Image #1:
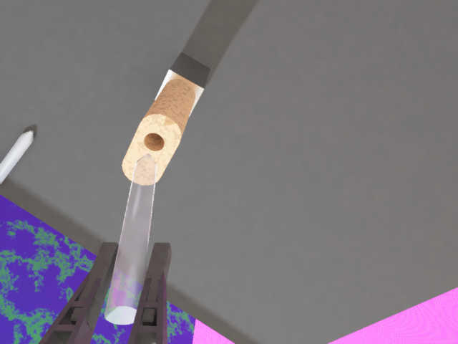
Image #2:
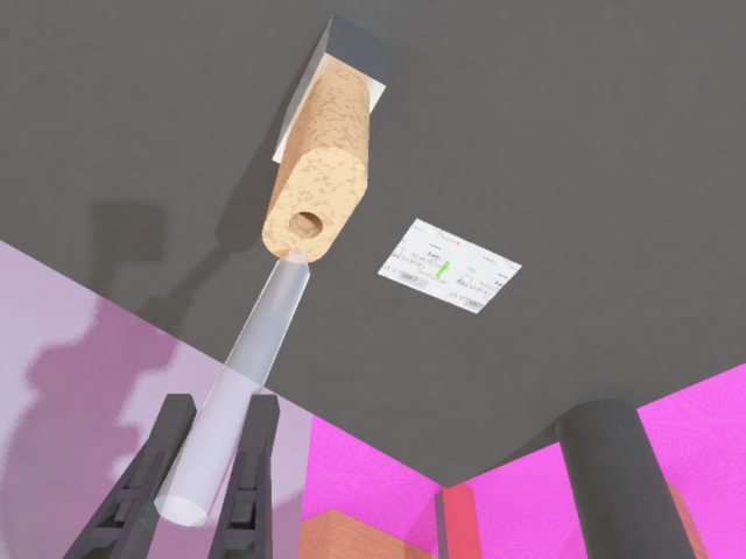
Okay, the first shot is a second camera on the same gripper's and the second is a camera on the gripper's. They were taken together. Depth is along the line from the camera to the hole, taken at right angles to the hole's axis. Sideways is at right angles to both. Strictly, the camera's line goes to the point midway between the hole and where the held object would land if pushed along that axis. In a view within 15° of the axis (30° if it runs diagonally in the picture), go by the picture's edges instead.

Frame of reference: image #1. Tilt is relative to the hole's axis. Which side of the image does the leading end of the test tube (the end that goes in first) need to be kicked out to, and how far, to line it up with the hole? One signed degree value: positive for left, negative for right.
-10°

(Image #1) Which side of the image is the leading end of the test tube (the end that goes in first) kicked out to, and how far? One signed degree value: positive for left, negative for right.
10°

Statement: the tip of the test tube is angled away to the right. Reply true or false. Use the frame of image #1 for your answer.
false
